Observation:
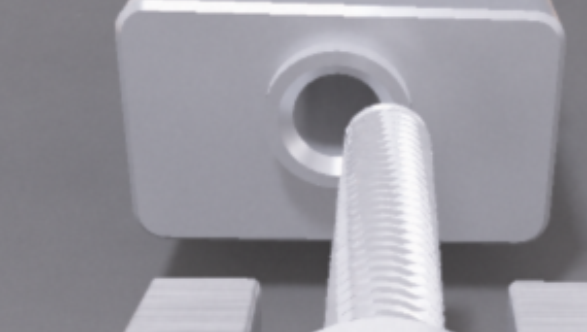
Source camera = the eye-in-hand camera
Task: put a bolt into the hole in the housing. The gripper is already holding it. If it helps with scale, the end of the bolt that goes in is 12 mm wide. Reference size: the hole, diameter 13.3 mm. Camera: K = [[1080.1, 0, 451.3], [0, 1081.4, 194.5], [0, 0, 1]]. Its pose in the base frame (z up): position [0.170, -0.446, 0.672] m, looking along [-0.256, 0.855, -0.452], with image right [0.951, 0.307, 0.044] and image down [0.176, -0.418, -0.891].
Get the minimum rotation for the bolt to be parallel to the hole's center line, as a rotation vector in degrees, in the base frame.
[0, 0, 0]

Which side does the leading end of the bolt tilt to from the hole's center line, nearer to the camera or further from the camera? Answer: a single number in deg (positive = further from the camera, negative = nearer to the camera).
0

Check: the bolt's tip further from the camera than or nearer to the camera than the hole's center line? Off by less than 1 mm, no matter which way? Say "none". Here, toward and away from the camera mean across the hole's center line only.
nearer

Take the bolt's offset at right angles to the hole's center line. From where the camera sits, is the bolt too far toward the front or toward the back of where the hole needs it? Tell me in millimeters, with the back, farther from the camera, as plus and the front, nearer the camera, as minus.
-2.4 mm

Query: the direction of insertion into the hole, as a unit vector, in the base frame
[-0.35, 0.94, 0.00]

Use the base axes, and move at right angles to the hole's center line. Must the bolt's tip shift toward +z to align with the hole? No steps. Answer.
no

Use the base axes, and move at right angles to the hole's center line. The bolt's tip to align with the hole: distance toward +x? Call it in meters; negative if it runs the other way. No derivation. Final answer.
-0.0068

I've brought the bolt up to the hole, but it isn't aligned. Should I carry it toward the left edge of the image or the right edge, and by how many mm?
The left edge, 7.1 mm

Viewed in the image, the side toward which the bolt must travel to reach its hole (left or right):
Left

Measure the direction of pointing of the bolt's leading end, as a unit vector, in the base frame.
[-0.35, 0.94, 0.00]

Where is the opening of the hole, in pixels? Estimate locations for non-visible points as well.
(337, 121)

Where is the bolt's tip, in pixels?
(387, 142)

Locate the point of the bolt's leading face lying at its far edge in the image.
(384, 180)

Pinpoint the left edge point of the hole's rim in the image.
(291, 118)

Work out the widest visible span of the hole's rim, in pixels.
92

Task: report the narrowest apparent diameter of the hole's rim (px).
84

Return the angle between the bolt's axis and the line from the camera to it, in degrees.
24

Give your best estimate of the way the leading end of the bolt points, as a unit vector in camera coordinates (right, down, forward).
[-0.05, -0.45, 0.89]

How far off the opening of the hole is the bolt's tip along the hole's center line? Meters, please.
0.0114 m

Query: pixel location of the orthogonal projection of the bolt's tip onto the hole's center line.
(333, 154)

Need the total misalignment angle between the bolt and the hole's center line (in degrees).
0
